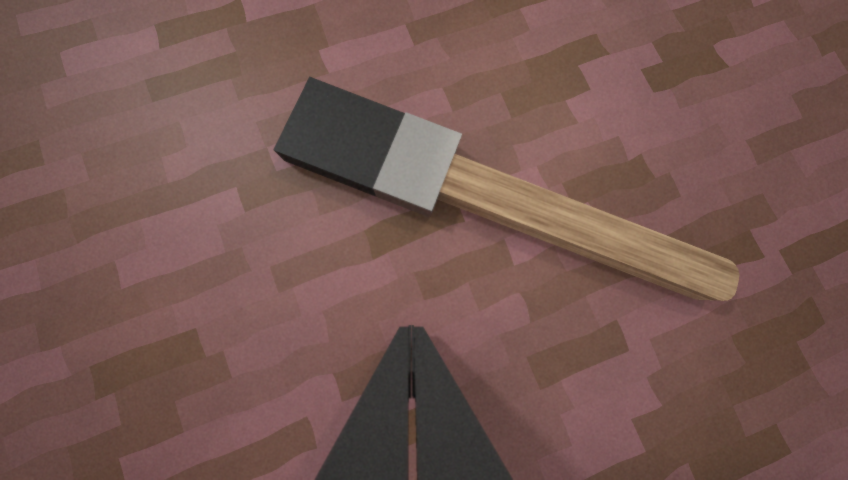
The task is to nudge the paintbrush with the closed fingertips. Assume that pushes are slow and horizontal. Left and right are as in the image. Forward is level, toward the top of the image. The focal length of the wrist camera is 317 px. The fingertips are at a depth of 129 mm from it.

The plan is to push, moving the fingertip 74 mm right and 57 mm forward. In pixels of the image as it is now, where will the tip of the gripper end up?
(579, 202)

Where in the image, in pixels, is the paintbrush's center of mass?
(472, 187)

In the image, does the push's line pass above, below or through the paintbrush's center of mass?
Below it

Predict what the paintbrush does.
It slides, and turns counterclockwise by about 15° (seen from above).

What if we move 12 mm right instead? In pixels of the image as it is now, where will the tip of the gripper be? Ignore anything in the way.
(439, 336)

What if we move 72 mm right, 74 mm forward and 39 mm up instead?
(632, 121)

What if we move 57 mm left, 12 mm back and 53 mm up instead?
(165, 426)

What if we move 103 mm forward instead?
(412, 102)

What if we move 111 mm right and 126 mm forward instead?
(644, 62)
